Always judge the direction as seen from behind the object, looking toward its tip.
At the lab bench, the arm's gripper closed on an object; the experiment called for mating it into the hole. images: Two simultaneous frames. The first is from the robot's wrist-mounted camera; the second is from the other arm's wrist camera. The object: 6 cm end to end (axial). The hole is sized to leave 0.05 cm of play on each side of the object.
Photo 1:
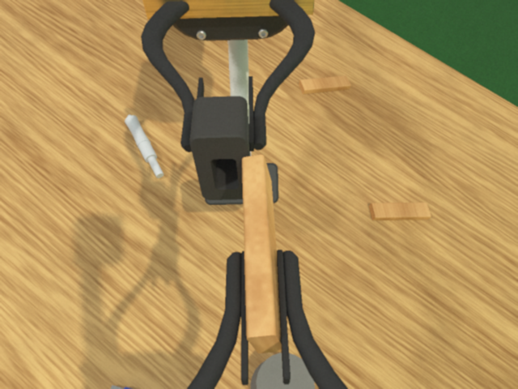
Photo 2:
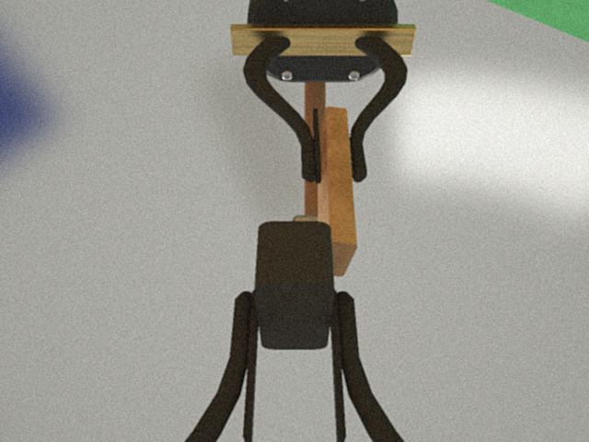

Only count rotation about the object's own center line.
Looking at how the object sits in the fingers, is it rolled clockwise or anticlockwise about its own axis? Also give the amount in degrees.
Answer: anticlockwise, 10°
